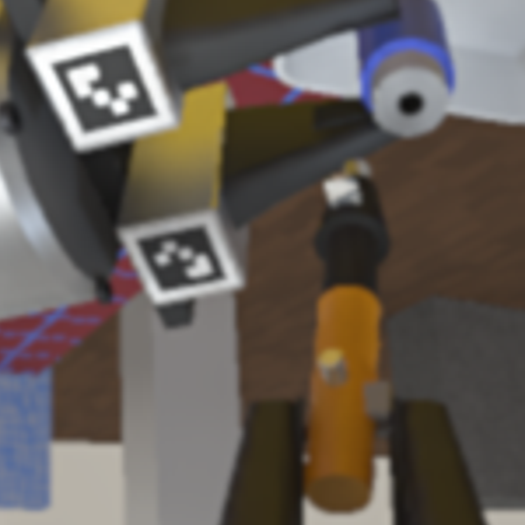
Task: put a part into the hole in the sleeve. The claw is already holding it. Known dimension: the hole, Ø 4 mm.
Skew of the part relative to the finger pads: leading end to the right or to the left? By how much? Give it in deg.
Right, 4°
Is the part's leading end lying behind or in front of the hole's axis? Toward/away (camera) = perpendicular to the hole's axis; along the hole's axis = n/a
In front
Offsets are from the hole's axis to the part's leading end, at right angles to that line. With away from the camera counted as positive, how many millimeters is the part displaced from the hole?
-2 mm
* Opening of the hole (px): (410, 104)
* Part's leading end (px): (356, 170)
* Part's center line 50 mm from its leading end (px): (340, 464)
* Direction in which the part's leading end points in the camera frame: [0.08, -0.71, 0.70]
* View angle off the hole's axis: 32°
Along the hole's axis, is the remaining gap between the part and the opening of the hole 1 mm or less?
No
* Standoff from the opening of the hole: 19 mm
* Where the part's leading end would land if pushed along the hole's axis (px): (351, 98)
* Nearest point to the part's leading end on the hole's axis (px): (421, 176)
